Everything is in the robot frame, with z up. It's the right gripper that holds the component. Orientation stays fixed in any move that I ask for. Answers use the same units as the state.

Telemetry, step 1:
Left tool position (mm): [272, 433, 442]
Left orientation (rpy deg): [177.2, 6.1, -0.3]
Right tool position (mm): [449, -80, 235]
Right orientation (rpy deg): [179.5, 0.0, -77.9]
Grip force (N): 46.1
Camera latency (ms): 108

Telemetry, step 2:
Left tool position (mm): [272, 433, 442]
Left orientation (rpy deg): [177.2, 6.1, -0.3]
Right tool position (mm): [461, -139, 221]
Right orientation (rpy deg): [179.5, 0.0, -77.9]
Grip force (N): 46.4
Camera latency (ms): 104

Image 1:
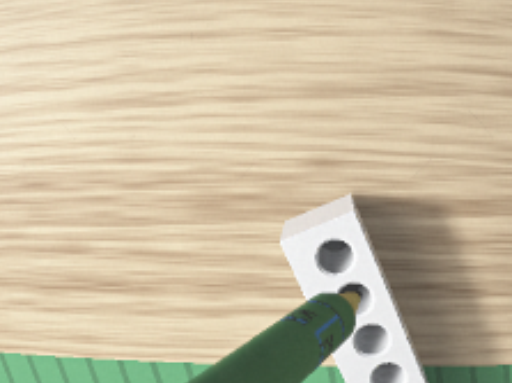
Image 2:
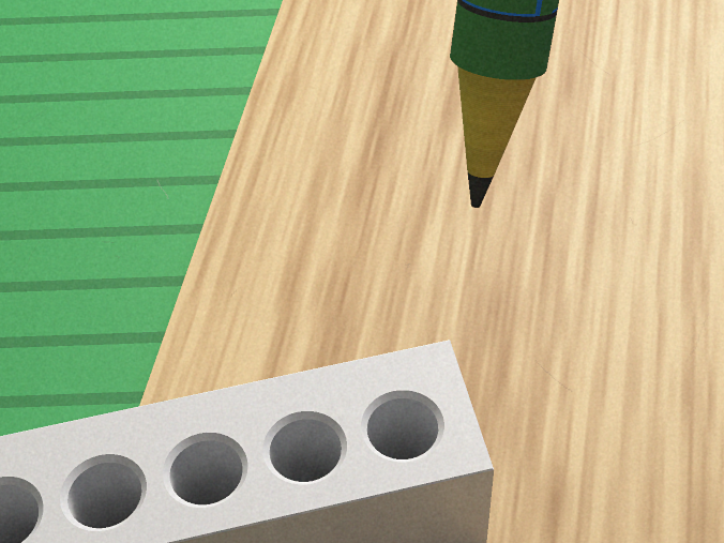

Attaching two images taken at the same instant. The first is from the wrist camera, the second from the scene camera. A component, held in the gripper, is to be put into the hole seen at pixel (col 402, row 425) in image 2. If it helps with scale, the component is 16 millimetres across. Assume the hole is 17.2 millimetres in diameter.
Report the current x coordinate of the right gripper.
461
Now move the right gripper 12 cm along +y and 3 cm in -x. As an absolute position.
[431, -19, 221]
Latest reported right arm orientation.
[179.5, 0.0, -77.9]
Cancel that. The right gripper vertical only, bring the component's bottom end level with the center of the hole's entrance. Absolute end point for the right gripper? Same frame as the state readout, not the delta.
[461, -139, 133]
